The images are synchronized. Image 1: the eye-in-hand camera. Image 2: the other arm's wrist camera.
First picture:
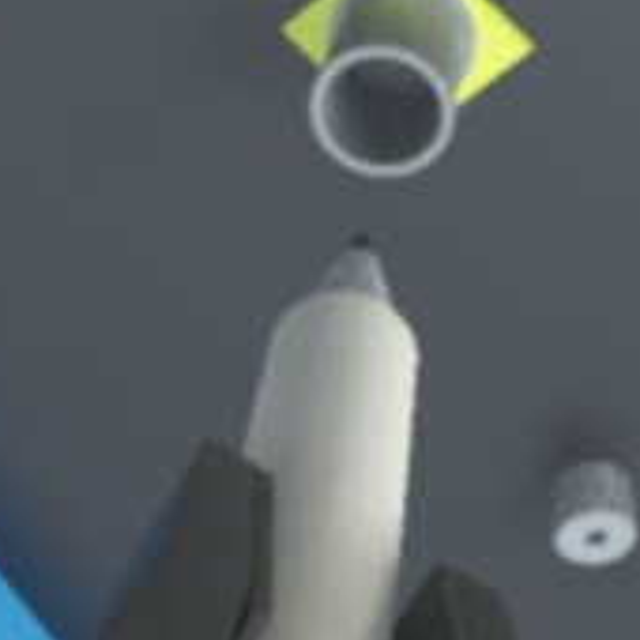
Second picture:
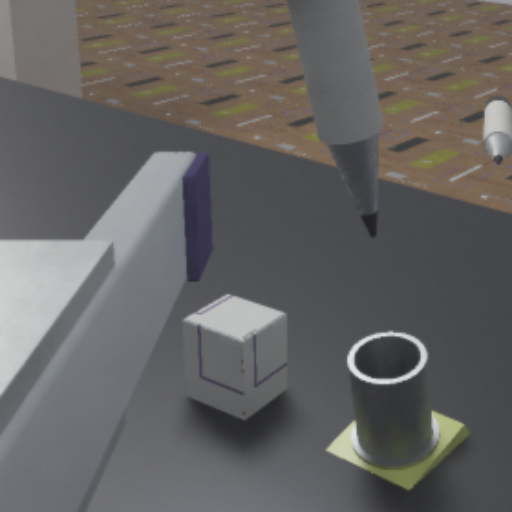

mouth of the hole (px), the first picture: (382, 112)
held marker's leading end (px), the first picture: (362, 239)
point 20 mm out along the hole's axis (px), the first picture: (367, 165)
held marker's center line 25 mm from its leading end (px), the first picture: (349, 319)
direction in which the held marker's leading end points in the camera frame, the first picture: [0.10, -0.44, 0.89]
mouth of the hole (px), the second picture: (387, 357)
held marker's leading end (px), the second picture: (373, 235)
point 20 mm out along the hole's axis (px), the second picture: (381, 305)
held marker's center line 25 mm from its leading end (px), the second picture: (357, 161)
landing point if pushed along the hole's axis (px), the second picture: (385, 353)
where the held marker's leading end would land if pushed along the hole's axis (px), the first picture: (393, 112)

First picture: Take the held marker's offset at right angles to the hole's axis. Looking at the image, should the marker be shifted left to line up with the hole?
Yes

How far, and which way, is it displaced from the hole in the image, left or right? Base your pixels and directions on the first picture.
2.0 mm right

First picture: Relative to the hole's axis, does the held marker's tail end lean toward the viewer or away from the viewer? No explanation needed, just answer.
toward

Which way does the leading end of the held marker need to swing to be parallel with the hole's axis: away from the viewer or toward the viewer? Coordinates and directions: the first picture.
toward

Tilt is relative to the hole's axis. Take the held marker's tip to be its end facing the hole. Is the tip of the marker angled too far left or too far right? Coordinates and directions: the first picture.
Too far left
